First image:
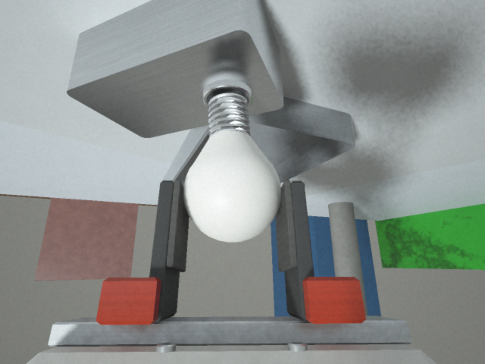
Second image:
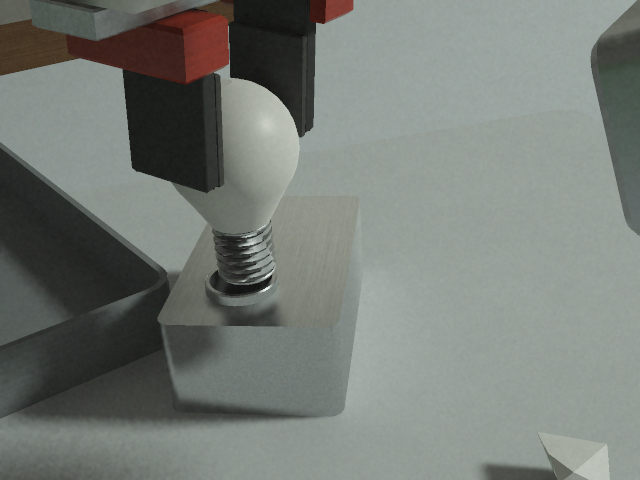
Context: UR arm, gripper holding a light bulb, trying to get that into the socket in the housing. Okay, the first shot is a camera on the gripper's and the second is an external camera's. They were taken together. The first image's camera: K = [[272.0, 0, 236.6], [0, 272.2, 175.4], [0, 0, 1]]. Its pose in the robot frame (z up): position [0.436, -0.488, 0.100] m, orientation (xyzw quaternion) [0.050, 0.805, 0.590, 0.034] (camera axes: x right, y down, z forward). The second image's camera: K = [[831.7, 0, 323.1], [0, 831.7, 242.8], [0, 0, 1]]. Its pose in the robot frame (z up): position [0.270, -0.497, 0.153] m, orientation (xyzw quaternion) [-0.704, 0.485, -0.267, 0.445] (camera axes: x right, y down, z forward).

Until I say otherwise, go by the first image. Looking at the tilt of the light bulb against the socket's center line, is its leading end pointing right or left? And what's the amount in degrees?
Left, 3 deg
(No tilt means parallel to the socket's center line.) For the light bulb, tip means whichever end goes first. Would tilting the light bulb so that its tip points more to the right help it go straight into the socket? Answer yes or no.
yes
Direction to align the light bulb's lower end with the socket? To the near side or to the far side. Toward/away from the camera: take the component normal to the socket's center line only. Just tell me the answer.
Far side
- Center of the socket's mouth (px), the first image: (227, 101)
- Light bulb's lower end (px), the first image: (228, 103)
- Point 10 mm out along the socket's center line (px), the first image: (227, 121)
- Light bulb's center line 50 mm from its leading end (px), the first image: (234, 224)
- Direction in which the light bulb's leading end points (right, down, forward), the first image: [-0.05, -0.95, 0.31]
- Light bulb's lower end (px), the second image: (247, 270)
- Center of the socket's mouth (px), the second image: (240, 277)
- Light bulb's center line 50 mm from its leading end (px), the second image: (225, 105)
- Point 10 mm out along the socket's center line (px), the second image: (237, 247)
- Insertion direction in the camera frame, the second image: [0.06, 0.88, 0.46]
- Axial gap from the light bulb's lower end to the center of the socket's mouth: 3.3 mm
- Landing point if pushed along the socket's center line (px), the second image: (248, 280)
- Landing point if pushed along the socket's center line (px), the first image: (228, 97)
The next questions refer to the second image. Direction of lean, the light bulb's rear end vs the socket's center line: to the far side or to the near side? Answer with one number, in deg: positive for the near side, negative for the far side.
3
